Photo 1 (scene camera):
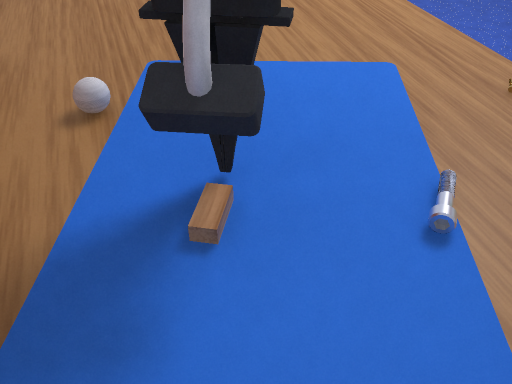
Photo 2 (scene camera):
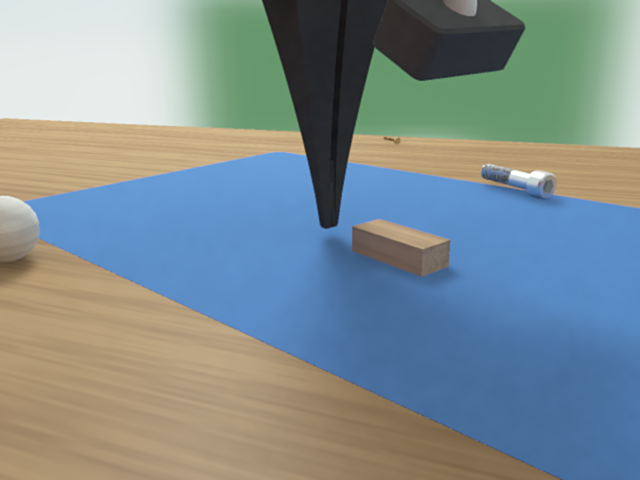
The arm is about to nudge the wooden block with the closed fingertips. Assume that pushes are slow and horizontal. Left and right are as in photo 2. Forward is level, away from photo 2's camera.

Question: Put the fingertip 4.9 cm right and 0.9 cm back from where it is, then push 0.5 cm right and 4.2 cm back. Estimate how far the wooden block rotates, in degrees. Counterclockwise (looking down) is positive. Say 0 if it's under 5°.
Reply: -16
